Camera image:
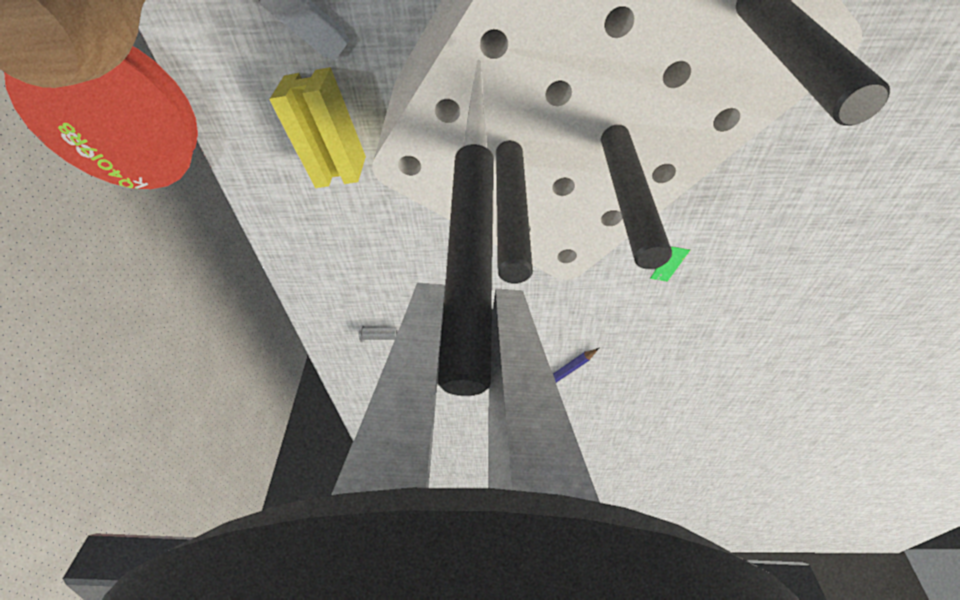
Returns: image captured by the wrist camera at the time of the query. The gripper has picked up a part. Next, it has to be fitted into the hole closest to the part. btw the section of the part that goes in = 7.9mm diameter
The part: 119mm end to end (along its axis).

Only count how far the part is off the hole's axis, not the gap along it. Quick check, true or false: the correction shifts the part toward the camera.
True

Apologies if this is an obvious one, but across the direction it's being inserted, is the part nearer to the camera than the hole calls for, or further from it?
further

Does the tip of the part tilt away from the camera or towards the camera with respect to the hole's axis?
Towards

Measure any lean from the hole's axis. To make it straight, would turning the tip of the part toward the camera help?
No

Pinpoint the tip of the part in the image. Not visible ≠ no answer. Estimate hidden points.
(478, 61)

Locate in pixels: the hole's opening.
(494, 44)

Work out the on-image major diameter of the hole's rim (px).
31 px

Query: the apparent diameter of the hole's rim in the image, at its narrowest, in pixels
29 px

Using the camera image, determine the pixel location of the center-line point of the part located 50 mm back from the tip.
(474, 164)

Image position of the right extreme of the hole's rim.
(508, 44)

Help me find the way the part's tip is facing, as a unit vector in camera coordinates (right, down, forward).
[0.03, -0.85, 0.52]

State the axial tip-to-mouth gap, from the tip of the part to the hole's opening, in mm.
10.0 mm

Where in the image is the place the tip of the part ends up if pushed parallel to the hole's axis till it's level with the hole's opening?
(479, 49)
